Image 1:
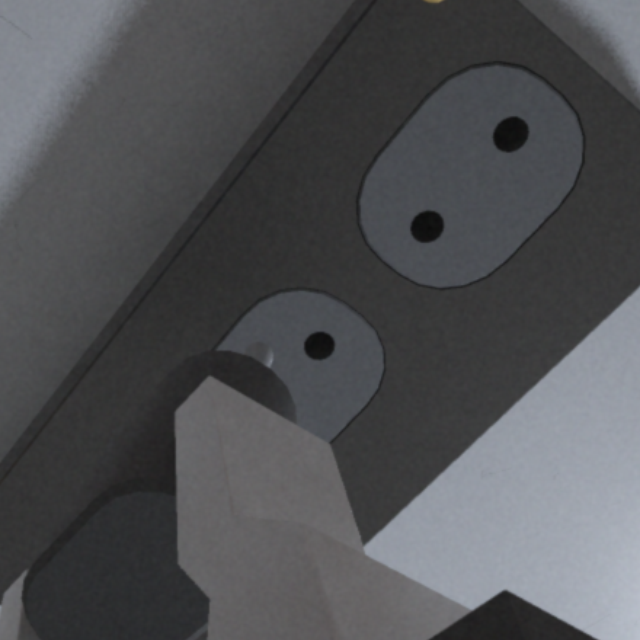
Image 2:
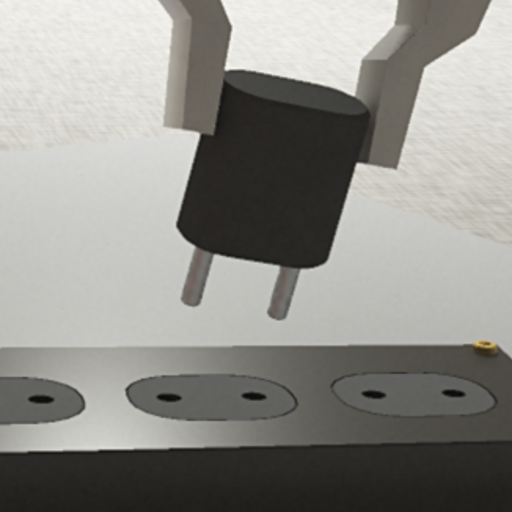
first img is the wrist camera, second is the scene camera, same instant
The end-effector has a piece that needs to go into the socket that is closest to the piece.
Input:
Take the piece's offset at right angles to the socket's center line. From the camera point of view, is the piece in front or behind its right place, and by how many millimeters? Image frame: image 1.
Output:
In front, 10.4 mm
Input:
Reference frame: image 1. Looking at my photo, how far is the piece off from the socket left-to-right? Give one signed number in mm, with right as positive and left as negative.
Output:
-11.0 mm
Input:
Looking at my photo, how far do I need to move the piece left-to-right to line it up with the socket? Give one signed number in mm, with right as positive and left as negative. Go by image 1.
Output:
+11.0 mm
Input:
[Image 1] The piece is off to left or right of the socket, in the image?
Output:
Left
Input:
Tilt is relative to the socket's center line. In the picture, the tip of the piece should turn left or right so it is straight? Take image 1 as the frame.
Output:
left
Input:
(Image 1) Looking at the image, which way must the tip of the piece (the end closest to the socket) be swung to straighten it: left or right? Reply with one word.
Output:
left
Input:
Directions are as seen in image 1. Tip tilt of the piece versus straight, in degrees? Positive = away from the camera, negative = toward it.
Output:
-2°
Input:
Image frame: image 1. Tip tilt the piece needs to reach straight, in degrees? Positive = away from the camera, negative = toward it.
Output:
+2°
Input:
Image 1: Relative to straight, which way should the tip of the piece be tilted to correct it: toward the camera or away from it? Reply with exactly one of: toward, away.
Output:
away
